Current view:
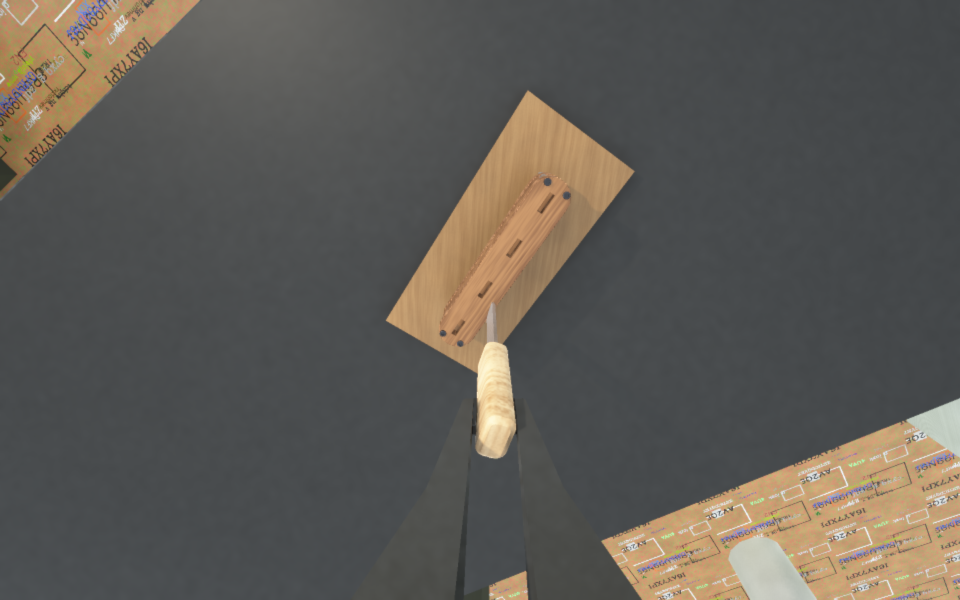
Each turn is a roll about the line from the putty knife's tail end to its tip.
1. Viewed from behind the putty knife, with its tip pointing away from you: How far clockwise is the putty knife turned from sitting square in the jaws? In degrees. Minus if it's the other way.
19
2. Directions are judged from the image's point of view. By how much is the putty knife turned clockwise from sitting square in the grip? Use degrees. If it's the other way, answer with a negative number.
19
